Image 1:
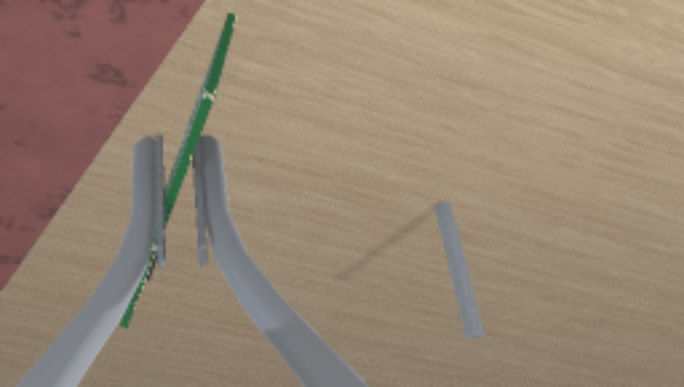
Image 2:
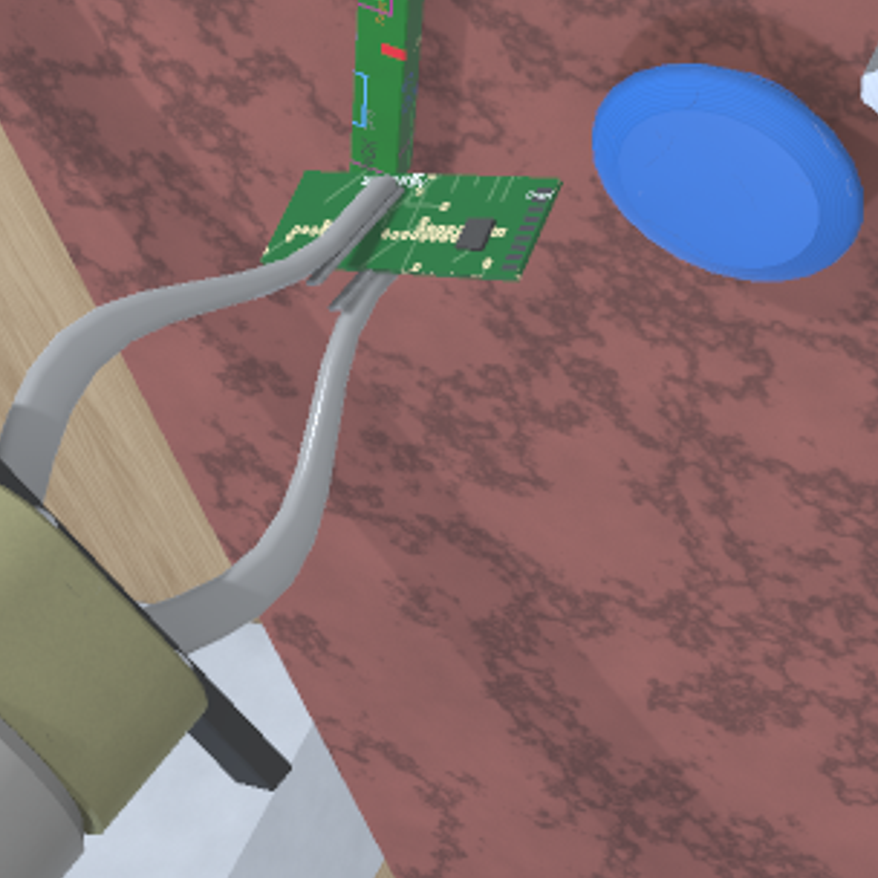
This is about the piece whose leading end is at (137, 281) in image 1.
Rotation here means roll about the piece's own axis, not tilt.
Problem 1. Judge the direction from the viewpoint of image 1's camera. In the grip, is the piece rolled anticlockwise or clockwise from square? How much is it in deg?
15° clockwise

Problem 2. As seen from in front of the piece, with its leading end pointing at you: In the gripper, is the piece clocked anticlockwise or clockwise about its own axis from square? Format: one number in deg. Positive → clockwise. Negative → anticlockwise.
-15
